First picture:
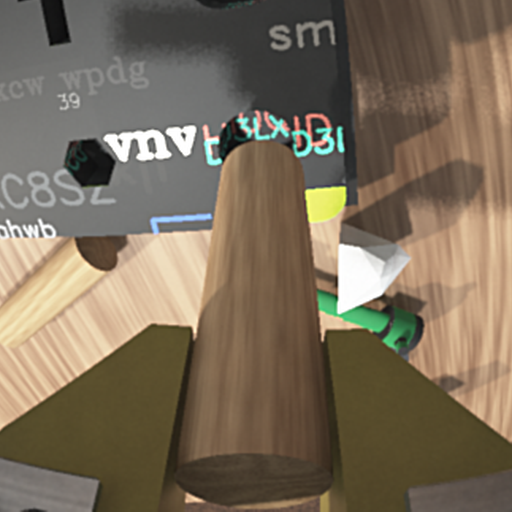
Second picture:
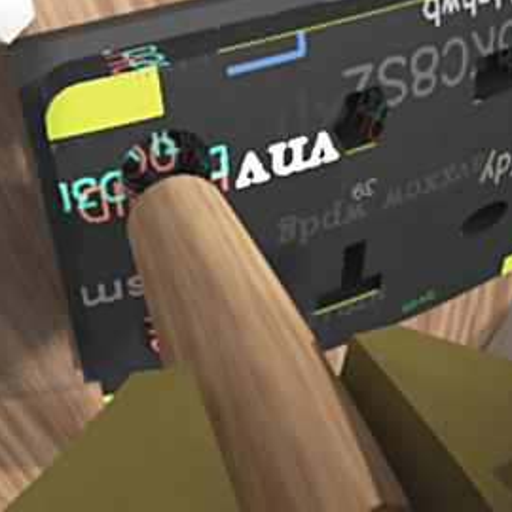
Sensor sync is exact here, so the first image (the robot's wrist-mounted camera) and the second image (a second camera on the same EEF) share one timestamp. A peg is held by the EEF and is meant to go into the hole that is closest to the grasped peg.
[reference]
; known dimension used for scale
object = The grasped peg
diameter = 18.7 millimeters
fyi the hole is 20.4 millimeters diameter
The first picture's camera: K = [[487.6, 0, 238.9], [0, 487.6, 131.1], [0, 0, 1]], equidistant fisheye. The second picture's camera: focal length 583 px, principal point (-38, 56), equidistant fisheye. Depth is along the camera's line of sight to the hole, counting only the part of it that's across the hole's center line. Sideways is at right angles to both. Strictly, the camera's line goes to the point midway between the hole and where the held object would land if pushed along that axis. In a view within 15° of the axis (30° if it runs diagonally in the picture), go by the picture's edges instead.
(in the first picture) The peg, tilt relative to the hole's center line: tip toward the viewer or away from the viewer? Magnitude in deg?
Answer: toward, 6°

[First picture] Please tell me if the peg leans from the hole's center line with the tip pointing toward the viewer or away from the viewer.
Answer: toward
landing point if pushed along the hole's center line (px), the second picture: (156, 177)
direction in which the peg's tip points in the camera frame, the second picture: [0.12, -0.19, 0.97]
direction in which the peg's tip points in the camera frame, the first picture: [0.05, -0.44, 0.89]
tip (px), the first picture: (262, 176)
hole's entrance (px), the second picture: (167, 174)
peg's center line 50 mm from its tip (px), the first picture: (258, 356)
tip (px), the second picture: (177, 222)
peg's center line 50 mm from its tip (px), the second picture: (263, 420)
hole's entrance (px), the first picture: (256, 148)
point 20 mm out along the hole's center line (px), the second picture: (193, 226)

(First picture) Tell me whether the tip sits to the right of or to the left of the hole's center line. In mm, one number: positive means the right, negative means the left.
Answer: 2

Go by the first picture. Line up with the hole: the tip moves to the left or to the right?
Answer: left
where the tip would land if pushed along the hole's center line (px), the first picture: (265, 147)
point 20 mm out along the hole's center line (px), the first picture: (251, 182)

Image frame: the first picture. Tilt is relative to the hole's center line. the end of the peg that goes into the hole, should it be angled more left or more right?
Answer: right

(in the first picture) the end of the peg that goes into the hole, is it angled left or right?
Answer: left
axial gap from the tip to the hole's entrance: 18 mm
